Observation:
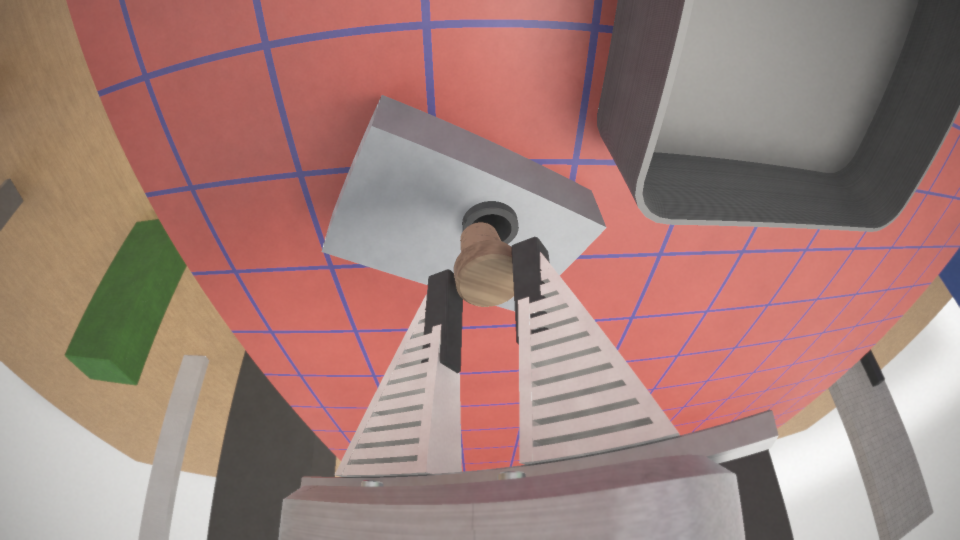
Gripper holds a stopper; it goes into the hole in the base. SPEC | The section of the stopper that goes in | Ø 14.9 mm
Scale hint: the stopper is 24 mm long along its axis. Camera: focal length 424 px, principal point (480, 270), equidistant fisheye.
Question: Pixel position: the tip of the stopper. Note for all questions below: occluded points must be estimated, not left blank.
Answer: (478, 238)
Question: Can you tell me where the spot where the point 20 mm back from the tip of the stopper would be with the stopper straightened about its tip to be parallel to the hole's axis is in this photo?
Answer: (482, 282)
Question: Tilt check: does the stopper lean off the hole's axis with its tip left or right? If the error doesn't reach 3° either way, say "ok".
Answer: left
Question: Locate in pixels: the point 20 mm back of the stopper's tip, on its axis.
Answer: (488, 275)
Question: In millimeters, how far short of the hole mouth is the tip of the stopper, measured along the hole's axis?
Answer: 12.4 mm
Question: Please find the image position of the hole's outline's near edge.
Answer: (489, 214)
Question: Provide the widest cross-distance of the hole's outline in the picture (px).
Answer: 42 px
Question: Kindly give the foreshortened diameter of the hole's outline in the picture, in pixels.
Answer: 30 px
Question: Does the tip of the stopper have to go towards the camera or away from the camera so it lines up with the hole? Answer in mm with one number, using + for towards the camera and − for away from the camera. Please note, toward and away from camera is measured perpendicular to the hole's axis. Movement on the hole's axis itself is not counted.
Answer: -8.1
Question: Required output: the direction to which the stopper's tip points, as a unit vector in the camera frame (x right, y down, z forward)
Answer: [-0.16, -0.63, 0.76]
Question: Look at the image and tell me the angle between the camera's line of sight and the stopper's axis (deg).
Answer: 36.0°
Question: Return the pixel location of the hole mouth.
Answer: (490, 230)
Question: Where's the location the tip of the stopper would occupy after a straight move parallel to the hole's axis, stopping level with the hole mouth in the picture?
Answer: (476, 215)
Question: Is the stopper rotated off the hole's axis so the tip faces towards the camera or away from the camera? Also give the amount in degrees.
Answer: away, 7.9°
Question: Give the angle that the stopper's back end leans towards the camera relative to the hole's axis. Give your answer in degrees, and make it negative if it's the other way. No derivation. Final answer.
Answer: 7.9
